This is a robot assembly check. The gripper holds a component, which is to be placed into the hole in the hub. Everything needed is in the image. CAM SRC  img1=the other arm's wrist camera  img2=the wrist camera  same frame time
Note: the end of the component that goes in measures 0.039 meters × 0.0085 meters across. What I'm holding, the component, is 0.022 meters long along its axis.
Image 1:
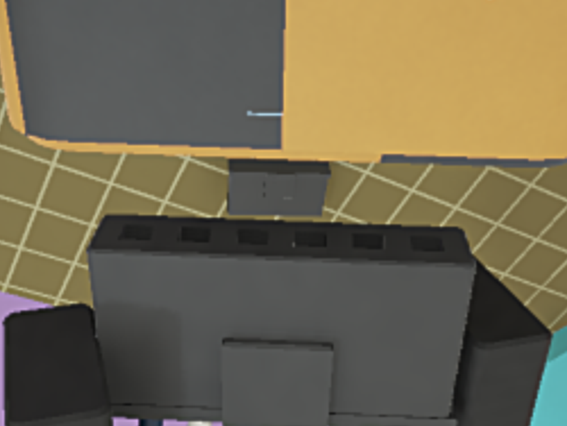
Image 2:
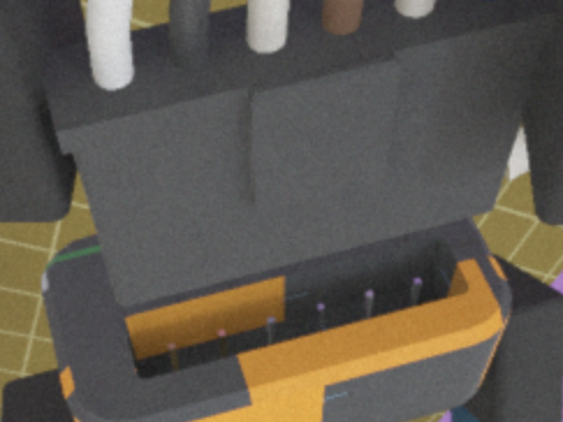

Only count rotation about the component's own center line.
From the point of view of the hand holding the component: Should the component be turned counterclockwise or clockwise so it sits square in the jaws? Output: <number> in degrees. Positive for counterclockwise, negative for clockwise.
-19

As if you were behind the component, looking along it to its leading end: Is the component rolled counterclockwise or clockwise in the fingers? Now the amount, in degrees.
Counterclockwise, 19 degrees
